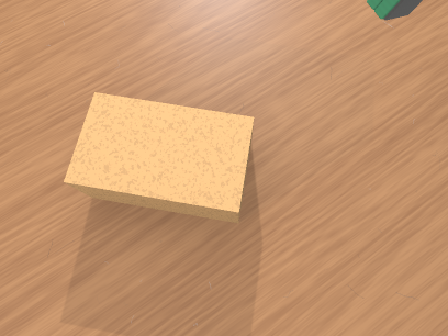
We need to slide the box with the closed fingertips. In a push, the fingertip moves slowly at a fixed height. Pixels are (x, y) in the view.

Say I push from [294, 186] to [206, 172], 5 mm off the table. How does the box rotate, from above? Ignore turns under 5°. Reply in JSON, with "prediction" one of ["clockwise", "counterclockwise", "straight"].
{"prediction": "straight"}
